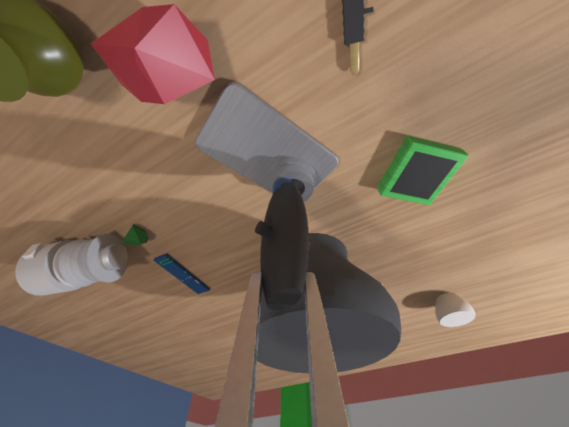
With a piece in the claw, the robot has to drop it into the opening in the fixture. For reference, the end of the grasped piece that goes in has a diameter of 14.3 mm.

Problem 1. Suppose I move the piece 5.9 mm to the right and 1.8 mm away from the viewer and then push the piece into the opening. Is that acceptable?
Yes. It's already straight, so go ahead.
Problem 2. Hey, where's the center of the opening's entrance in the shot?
(293, 188)
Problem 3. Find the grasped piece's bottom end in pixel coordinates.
(283, 186)
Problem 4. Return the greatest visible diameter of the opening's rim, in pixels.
23
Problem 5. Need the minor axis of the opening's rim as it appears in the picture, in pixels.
19
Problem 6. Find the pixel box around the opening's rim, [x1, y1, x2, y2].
[281, 179, 304, 197]
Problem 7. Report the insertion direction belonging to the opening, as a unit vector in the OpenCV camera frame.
[0.00, -0.66, 0.75]
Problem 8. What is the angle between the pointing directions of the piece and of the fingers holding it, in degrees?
0
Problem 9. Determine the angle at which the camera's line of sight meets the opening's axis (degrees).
36
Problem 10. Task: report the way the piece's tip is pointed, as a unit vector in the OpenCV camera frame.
[0.00, -0.66, 0.75]
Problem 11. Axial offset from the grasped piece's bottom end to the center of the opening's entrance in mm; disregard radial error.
0.1 mm
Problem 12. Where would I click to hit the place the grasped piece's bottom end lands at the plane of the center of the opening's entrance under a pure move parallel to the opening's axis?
(283, 186)
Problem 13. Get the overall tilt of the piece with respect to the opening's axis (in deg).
0
